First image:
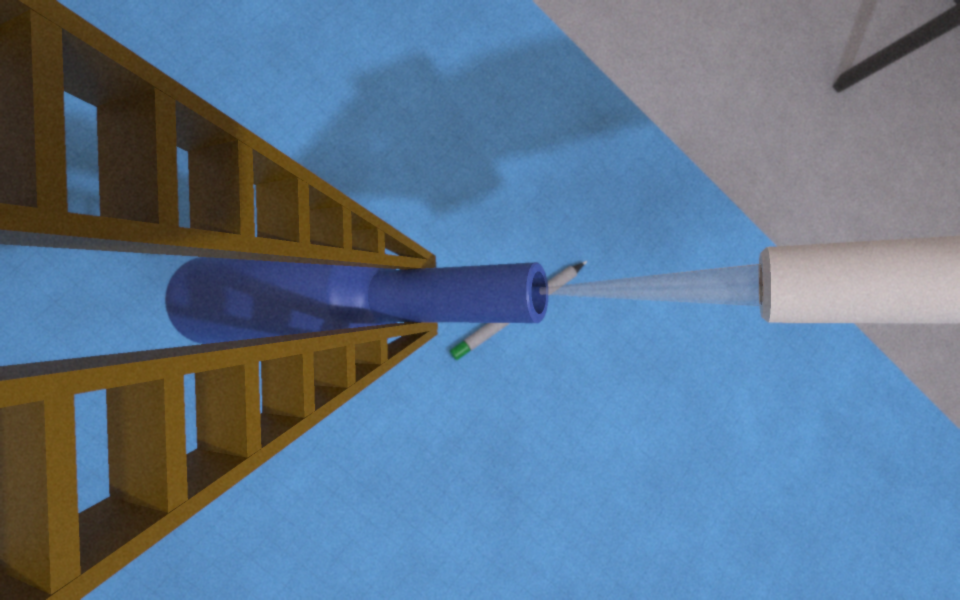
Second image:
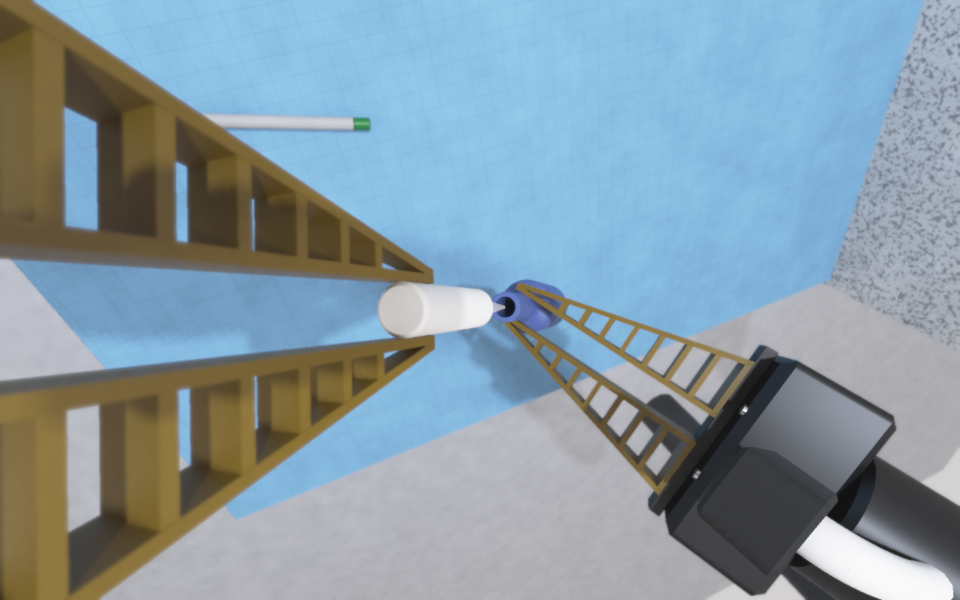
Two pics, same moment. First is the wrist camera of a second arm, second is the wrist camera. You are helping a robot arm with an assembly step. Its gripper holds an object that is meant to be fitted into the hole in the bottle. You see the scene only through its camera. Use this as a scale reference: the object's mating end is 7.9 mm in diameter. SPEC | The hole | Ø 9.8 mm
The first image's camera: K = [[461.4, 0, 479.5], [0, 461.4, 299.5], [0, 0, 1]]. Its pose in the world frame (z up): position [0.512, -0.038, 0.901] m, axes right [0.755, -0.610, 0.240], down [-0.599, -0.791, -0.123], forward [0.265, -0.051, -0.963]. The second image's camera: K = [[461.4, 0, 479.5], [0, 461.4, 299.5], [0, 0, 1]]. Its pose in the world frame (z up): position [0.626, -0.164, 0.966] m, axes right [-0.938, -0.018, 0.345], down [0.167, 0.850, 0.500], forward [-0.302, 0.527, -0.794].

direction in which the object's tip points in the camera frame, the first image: [-0.89, 0.02, 0.46]
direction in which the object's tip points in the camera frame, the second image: [0.29, 0.01, 0.96]
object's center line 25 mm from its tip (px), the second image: (488, 307)
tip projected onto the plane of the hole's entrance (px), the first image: (540, 290)
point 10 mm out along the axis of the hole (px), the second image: (499, 307)
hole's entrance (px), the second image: (505, 307)
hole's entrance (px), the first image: (539, 292)
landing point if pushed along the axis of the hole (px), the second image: (503, 307)
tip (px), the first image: (540, 290)
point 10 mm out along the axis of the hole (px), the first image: (582, 291)
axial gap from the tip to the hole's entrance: 0.2 mm
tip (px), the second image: (503, 307)
